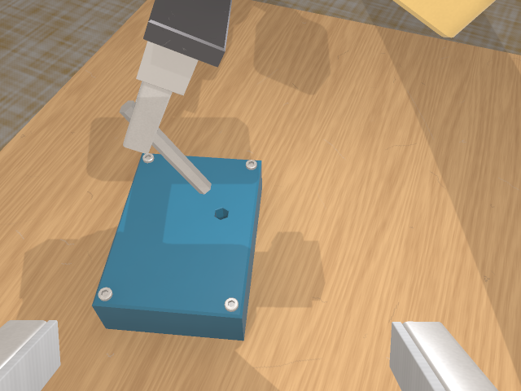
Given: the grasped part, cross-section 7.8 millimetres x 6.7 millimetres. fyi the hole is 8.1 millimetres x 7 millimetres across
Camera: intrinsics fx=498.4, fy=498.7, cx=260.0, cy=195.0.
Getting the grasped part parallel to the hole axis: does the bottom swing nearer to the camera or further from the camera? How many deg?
8° further
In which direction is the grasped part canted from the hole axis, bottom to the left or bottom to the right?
right
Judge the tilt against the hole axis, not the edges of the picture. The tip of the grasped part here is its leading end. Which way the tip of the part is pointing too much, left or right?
It points too much to the right.
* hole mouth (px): [221, 213]
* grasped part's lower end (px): [205, 188]
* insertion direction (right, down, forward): [0.01, 0.62, 0.79]
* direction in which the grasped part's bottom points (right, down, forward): [0.49, 0.58, 0.65]
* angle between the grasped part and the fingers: 54°
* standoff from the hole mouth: 20 mm
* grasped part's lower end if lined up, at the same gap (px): [218, 189]
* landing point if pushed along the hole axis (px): [208, 212]
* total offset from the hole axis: 7 mm
